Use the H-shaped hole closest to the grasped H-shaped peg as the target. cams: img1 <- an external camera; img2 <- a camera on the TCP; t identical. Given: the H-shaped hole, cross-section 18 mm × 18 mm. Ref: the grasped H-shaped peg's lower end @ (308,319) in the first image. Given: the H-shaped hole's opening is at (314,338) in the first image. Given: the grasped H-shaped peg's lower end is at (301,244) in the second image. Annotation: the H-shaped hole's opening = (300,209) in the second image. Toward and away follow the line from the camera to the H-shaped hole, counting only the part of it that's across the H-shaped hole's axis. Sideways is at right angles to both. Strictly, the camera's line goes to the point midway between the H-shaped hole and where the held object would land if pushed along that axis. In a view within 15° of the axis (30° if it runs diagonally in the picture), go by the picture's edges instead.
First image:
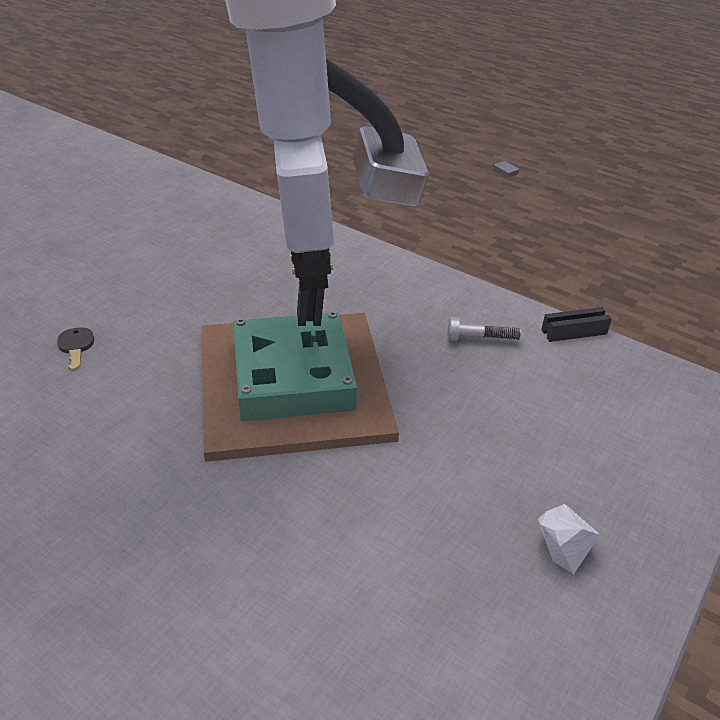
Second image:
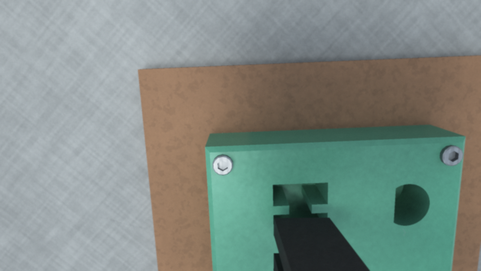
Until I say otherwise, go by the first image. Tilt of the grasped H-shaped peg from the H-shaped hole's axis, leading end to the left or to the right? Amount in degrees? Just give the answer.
5 degrees left
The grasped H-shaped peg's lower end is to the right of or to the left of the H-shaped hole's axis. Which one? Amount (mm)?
4 mm left
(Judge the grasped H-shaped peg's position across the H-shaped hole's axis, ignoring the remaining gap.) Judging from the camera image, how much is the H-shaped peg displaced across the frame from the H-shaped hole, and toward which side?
4 mm toward the left
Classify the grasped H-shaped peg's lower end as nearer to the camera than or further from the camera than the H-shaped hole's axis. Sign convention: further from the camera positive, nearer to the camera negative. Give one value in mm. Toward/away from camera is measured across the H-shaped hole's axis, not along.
2
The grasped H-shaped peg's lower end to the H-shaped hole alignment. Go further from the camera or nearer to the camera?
Nearer
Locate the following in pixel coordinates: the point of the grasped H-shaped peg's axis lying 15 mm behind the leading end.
(310,301)
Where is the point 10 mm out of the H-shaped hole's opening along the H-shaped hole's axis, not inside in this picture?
(314,327)
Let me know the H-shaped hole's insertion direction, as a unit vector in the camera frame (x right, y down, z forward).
[-0.03, 0.76, 0.65]
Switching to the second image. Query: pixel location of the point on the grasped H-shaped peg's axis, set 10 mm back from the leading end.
(308,260)
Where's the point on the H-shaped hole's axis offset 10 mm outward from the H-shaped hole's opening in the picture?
(306,223)
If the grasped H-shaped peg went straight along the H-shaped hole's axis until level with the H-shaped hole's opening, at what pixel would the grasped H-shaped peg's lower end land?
(292,219)
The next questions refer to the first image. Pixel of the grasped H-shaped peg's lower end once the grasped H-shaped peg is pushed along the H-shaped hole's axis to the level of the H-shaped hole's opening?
(309,336)
